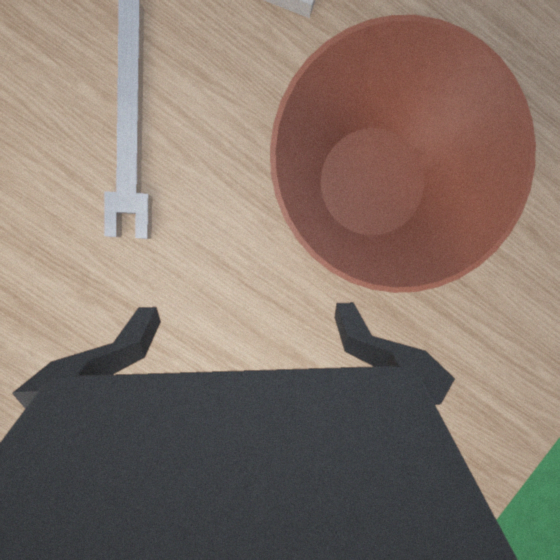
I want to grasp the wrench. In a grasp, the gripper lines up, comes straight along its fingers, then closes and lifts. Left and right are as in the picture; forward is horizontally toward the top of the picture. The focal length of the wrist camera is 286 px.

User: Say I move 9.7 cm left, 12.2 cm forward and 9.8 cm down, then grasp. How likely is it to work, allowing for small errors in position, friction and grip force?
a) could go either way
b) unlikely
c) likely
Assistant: c

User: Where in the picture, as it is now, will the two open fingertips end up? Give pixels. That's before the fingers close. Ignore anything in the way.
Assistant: (72, 128) and (180, 128)

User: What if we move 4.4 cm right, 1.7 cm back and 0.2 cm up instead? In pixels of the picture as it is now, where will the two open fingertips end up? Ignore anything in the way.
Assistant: (258, 350) and (430, 345)

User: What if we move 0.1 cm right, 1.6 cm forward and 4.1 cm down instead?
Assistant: (186, 274) and (321, 272)
